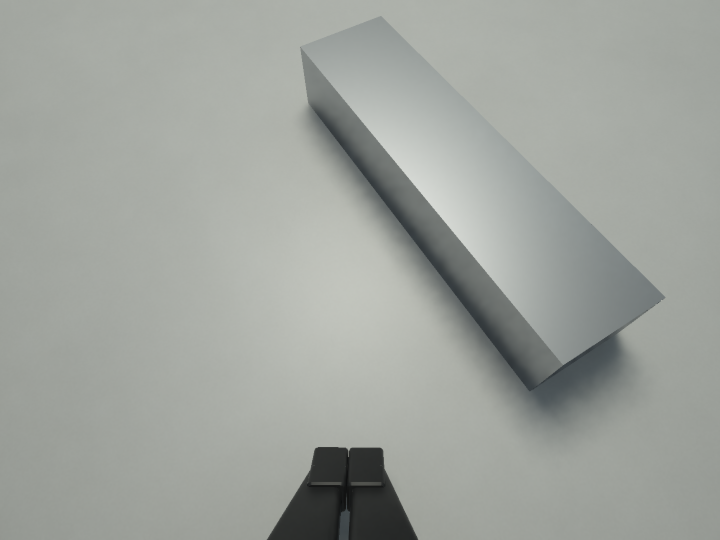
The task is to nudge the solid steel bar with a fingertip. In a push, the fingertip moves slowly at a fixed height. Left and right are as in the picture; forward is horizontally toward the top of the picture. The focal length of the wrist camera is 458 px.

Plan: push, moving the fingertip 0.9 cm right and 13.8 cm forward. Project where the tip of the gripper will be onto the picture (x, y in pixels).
(375, 100)

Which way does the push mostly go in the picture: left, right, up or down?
up

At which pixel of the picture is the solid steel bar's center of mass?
(444, 177)

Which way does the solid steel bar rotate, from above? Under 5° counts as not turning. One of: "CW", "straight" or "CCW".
CW
